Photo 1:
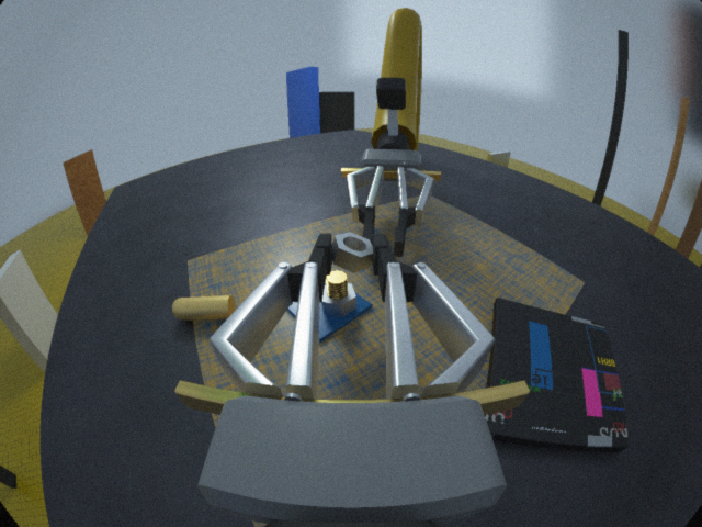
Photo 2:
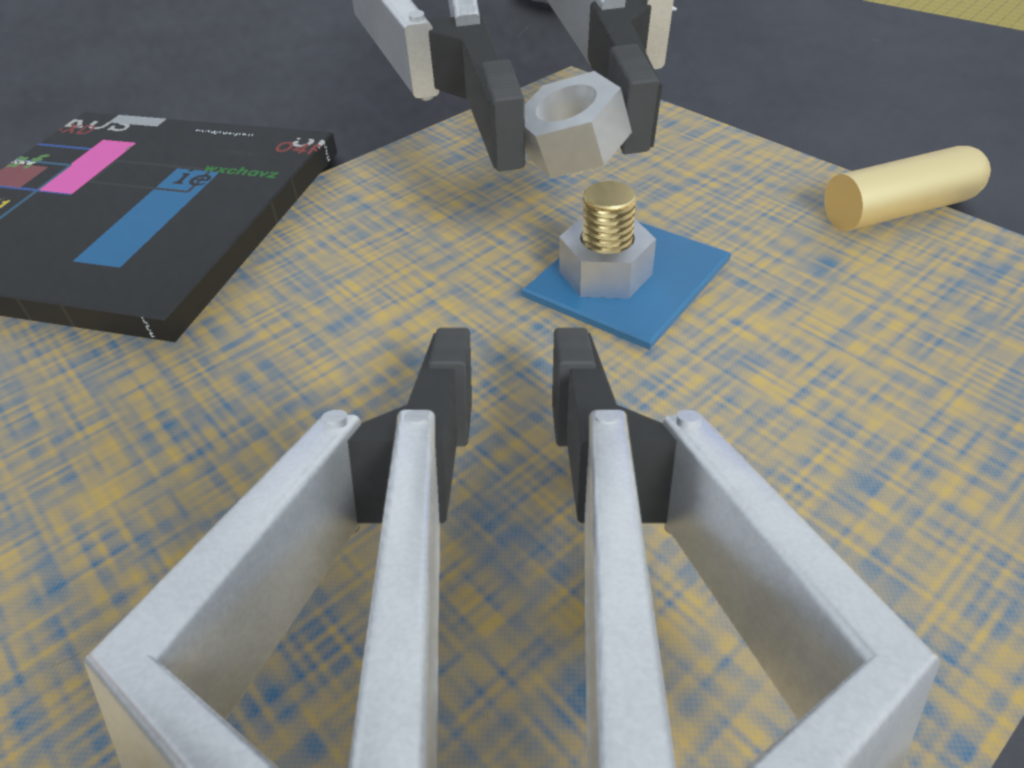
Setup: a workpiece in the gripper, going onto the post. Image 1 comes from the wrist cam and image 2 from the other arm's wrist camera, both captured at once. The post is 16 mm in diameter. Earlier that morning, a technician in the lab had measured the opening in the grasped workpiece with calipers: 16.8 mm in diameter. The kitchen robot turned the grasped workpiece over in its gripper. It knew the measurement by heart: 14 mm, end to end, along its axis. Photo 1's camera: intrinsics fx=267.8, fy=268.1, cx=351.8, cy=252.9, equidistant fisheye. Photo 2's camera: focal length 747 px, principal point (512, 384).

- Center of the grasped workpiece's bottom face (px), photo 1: (349, 259)
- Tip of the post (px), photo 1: (336, 276)
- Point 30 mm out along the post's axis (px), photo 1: (335, 241)
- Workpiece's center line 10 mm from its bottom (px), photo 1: (353, 248)
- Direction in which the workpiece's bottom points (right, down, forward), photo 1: [-0.29, 0.80, 0.53]
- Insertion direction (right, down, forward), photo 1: [0.00, 0.83, 0.56]
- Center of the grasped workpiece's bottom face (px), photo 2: (579, 146)
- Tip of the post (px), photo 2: (609, 193)
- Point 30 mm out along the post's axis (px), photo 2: (614, 93)
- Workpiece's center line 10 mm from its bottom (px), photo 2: (569, 114)
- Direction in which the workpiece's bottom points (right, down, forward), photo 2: [0.33, 0.63, 0.70]
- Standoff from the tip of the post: 15.8 mm
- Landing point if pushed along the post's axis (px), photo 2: (578, 196)
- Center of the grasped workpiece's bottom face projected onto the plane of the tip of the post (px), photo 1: (349, 277)
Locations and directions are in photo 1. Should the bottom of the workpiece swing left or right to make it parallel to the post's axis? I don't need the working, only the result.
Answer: Right
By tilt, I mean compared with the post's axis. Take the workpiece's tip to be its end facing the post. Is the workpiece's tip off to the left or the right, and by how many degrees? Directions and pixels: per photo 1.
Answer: The left, 17°
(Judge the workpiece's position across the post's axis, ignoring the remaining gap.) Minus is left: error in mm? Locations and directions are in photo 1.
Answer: 9.2 mm
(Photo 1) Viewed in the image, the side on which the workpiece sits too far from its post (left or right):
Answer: Right
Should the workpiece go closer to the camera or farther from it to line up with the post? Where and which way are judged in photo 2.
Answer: Farther
